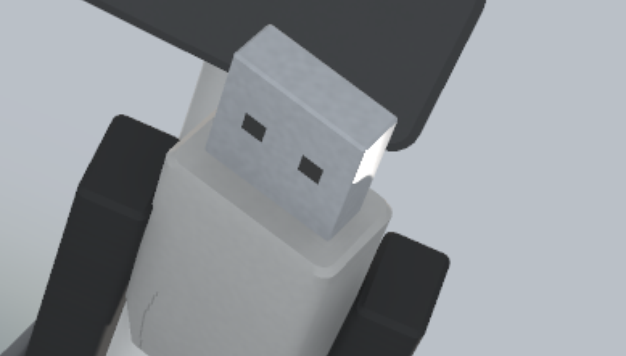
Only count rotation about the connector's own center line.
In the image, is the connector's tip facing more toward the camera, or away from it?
Toward

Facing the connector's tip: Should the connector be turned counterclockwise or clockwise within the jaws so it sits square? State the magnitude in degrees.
Counterclockwise, 18 degrees
